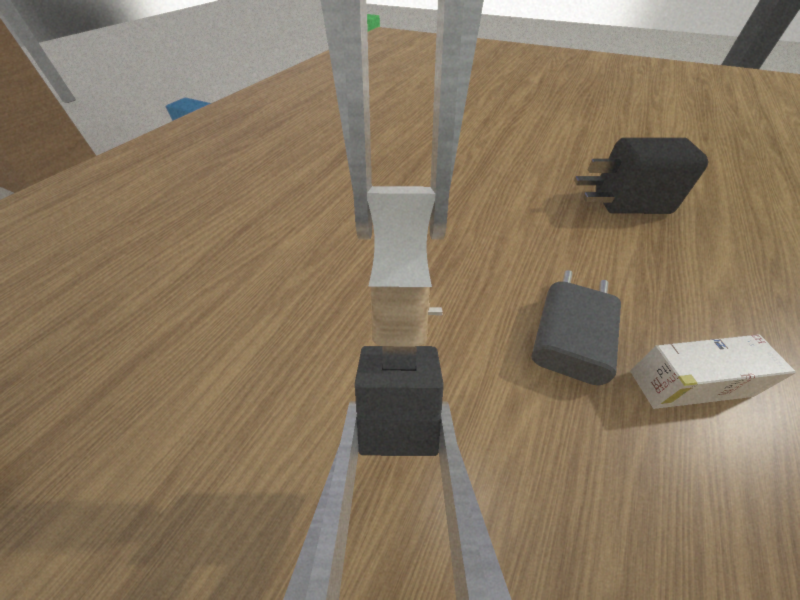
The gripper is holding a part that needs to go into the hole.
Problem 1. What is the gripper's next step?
It's lined up and straight, so slide it straight in.
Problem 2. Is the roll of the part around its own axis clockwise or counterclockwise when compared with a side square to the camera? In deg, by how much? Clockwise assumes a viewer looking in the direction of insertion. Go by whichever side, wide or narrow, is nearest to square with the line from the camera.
0°
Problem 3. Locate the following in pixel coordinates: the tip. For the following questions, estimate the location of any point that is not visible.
[399, 363]
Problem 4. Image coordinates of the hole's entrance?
[399, 363]
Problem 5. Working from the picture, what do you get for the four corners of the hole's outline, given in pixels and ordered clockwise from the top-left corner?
[382, 357], [415, 357], [416, 370], [381, 370]
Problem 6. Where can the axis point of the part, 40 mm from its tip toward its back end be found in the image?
[400, 213]
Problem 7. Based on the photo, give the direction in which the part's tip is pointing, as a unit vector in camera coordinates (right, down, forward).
[-0.01, 0.90, 0.43]
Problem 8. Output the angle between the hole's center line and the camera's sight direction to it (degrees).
56°
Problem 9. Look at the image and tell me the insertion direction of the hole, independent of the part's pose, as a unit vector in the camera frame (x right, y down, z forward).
[-0.01, 0.90, 0.43]
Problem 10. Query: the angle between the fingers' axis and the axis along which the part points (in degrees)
0°
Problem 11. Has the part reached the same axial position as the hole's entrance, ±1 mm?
Yes
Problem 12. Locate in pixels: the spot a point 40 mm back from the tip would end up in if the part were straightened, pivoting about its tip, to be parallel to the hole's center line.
[400, 213]
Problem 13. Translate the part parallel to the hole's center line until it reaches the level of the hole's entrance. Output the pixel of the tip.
[399, 363]
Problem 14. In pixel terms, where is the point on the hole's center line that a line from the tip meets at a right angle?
[399, 363]
